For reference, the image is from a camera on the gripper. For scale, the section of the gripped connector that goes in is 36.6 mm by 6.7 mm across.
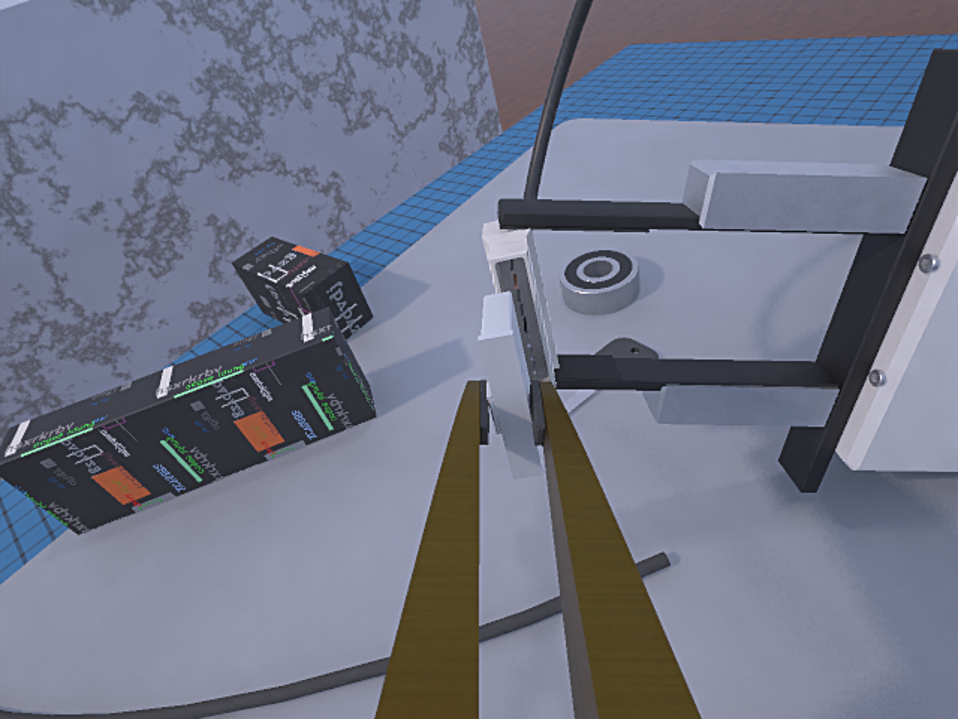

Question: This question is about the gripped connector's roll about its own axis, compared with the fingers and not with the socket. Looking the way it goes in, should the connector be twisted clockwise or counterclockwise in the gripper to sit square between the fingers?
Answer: It should be twisted clockwise in the gripper.

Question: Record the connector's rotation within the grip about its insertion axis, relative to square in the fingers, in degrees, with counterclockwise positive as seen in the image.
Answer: +14°

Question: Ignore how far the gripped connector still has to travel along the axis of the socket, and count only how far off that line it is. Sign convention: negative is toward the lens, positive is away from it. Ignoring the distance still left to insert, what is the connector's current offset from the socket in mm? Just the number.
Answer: 7

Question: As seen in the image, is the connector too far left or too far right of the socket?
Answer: Too far left

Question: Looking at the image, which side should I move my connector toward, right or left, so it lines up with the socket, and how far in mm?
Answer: Right, 4 mm

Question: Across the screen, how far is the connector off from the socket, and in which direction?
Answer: 4 mm to the left
